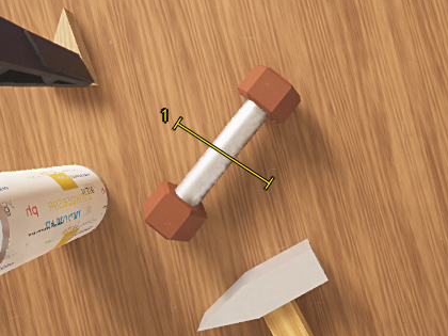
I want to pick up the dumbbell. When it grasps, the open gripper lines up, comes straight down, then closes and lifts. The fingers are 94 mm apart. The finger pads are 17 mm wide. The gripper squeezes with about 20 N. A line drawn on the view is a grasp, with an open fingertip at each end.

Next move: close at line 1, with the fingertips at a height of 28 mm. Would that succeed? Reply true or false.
false
